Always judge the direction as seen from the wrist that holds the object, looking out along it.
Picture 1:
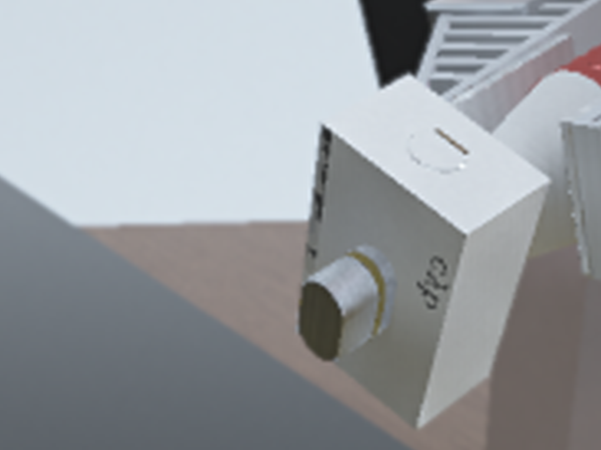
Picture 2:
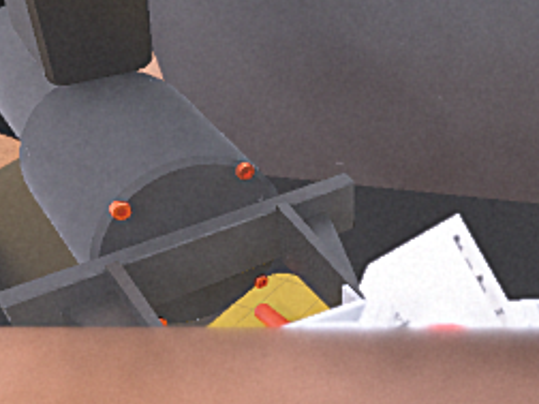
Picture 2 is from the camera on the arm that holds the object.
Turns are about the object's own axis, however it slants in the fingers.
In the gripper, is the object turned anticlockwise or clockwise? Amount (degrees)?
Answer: Anticlockwise, 29.9°
